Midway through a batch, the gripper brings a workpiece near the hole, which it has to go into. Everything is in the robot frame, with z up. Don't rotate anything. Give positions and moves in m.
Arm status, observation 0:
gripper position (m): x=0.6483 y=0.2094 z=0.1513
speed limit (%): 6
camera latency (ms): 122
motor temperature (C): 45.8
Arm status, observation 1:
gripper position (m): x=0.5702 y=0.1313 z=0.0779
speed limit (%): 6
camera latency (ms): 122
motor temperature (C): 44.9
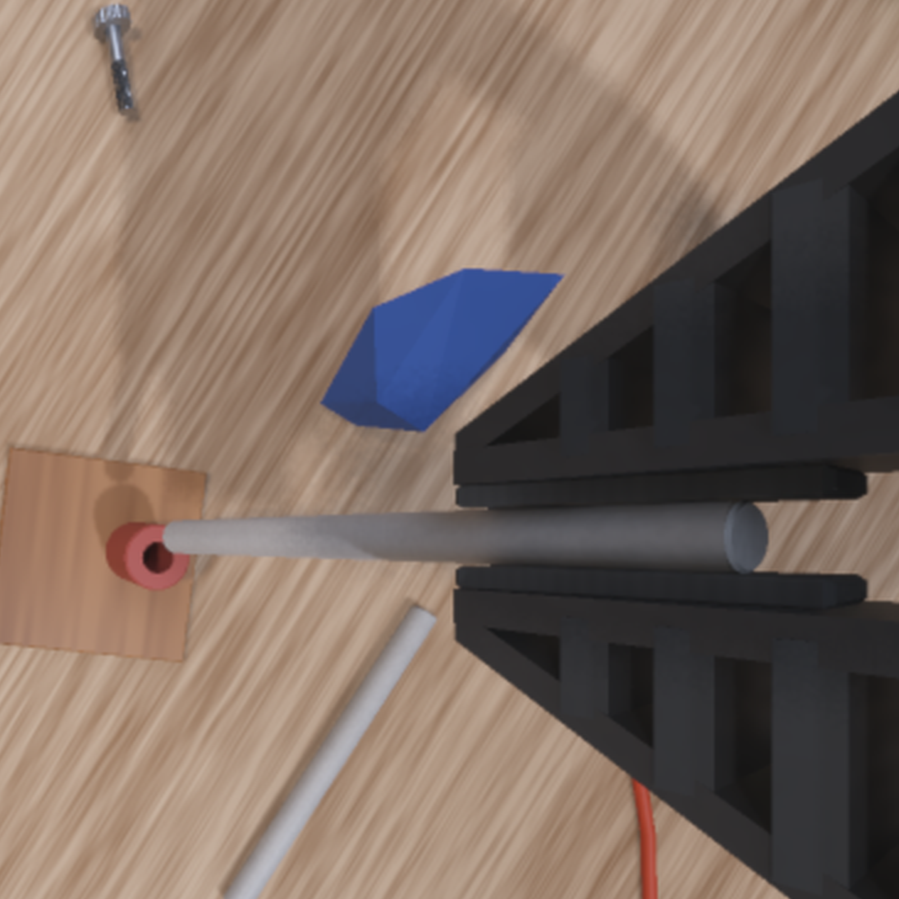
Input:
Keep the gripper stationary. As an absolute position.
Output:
x=0.5702 y=0.1313 z=0.0779
